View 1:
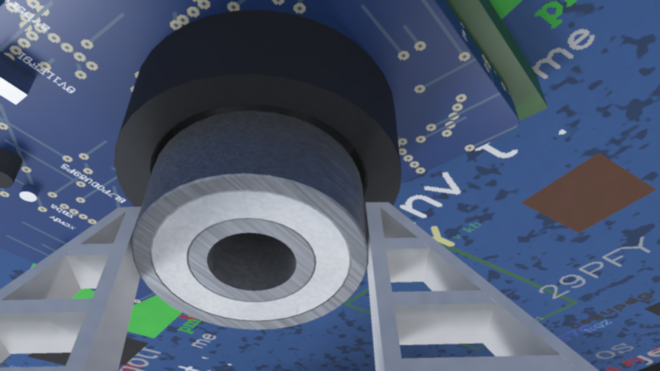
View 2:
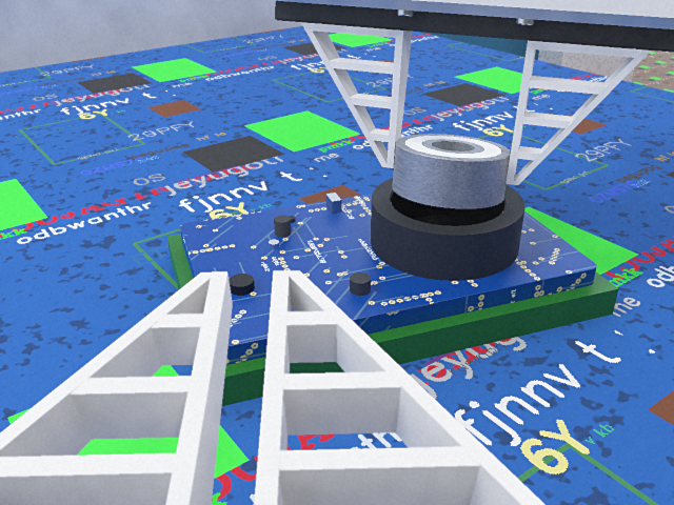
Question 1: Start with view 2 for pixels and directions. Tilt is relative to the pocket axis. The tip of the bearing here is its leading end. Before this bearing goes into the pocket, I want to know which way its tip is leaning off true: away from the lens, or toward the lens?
Toward the lens

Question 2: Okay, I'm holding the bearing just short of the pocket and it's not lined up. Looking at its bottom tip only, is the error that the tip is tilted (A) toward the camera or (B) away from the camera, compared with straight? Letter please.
A

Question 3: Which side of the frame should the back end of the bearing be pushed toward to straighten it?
Left
